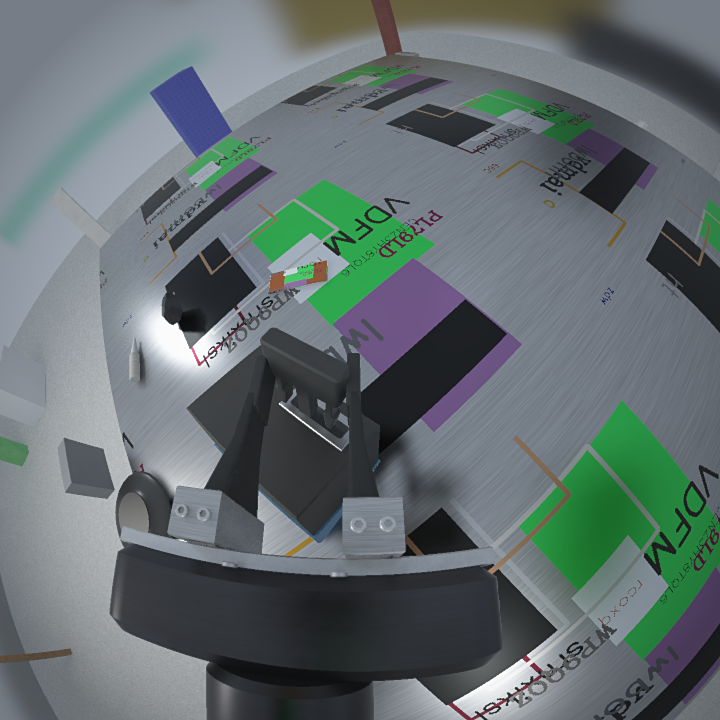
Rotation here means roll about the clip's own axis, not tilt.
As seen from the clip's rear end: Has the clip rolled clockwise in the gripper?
Yes
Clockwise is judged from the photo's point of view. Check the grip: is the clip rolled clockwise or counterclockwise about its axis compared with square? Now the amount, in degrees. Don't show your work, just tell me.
Clockwise, 29°
